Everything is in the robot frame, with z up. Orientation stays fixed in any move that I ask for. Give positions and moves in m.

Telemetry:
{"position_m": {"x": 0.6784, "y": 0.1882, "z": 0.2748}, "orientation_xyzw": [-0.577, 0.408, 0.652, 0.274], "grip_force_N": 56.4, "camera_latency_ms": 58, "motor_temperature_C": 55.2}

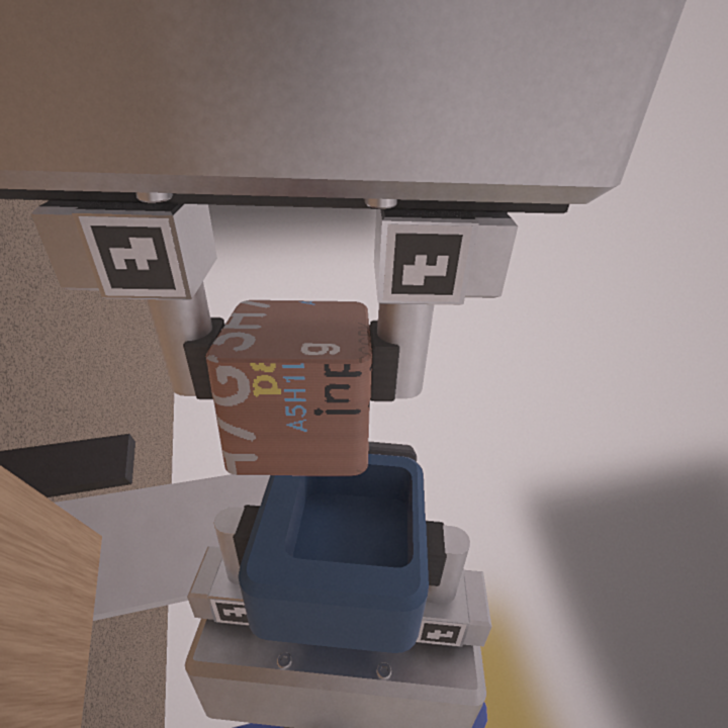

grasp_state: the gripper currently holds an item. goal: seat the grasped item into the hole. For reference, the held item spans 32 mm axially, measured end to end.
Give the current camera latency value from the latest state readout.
58 ms
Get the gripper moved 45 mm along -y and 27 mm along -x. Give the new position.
{"x": 0.6514, "y": 0.1432, "z": 0.2748}
